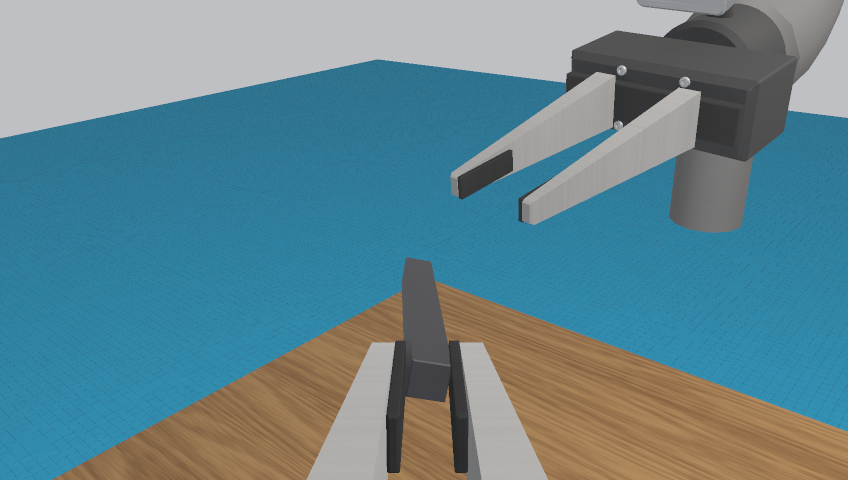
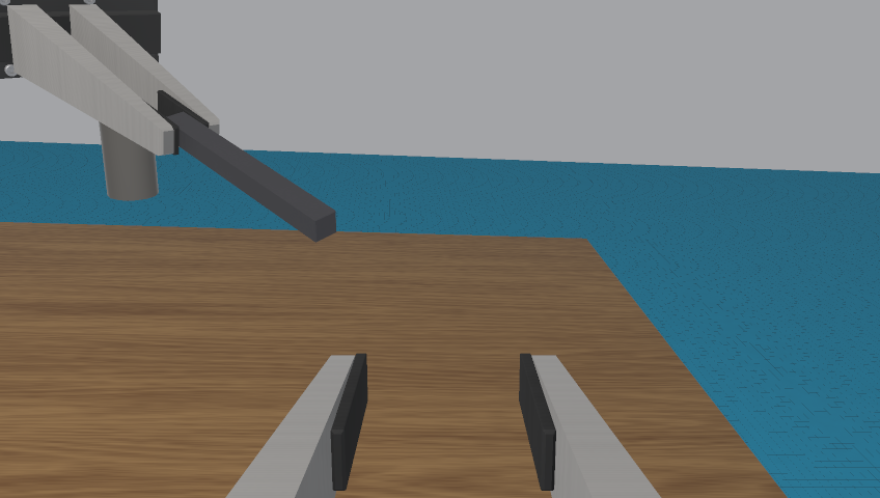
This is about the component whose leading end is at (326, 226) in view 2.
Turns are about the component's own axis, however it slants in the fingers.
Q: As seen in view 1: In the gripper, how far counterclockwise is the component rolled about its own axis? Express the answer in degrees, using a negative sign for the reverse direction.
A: -10
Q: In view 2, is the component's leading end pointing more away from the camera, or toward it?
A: toward
